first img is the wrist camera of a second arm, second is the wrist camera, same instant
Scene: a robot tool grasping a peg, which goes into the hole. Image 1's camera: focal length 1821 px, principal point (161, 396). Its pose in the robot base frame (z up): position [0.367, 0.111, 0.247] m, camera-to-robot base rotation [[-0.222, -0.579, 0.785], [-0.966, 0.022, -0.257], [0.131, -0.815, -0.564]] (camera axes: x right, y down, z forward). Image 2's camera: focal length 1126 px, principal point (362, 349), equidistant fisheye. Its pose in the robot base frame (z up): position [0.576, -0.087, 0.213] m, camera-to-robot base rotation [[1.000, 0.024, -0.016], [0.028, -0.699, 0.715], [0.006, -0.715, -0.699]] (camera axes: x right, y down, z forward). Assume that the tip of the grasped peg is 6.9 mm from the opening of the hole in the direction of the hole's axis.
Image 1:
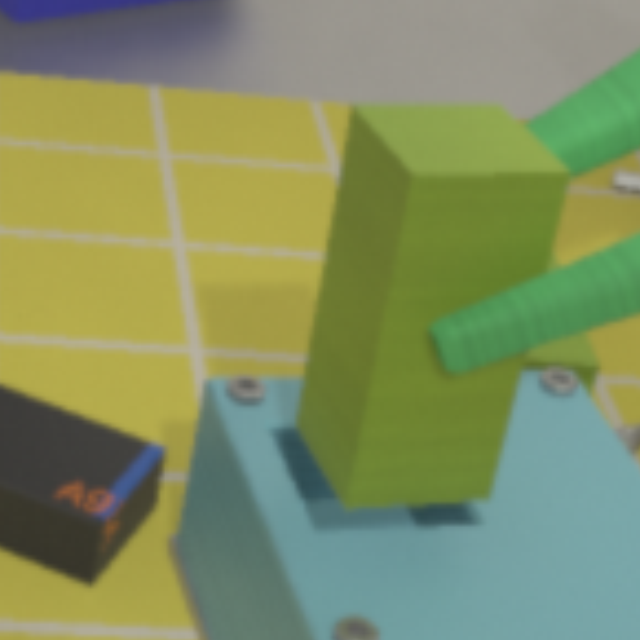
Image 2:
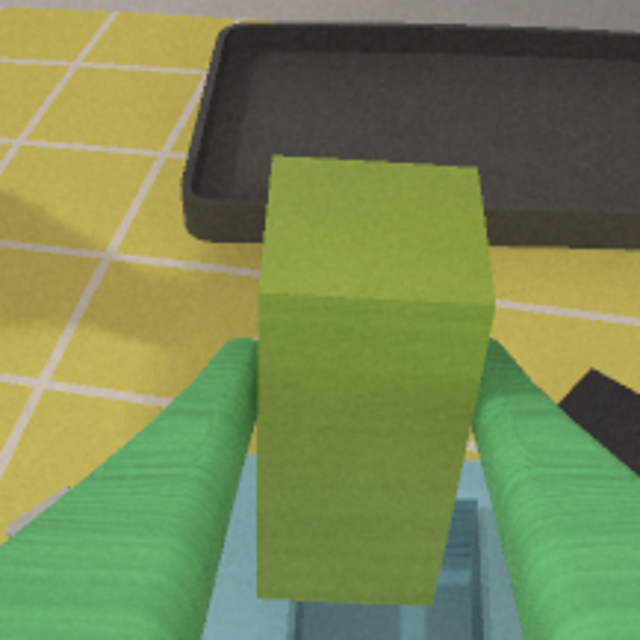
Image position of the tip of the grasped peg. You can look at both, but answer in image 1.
(390, 461)
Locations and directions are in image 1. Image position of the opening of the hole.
(371, 471)
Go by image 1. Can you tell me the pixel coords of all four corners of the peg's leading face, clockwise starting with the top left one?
(294, 423), (431, 417), (489, 500), (345, 509)
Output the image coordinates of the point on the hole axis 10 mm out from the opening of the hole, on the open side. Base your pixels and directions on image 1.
(384, 420)
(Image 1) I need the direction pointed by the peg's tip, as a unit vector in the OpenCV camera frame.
[-0.11, 0.85, 0.51]
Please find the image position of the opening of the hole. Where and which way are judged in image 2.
(390, 565)
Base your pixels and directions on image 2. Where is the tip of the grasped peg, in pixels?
(345, 532)
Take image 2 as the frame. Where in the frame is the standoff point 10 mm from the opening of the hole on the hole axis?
(392, 523)
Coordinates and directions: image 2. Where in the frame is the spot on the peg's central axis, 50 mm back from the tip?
(374, 251)
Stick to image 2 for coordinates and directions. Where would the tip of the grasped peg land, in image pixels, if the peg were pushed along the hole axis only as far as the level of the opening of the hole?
(346, 561)
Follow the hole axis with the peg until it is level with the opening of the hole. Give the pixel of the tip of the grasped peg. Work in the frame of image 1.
(381, 496)
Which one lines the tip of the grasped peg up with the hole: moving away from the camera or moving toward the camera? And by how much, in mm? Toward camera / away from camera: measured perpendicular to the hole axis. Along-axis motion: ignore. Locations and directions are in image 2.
Toward, 0.6 mm
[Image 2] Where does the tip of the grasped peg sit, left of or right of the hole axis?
Left
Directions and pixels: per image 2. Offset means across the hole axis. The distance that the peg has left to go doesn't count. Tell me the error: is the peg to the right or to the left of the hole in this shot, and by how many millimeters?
To the left, 6.3 millimeters
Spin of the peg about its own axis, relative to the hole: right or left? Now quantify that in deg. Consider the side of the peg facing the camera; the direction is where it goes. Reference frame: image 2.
Right, 2°
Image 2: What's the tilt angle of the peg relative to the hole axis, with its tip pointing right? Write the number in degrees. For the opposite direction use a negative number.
-4
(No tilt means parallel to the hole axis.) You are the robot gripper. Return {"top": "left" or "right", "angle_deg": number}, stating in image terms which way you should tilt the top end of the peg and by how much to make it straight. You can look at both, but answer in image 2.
{"top": "left", "angle_deg": 4}
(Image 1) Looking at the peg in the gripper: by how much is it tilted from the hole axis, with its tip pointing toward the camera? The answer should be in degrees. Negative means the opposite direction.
3
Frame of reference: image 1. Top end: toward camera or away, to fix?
toward
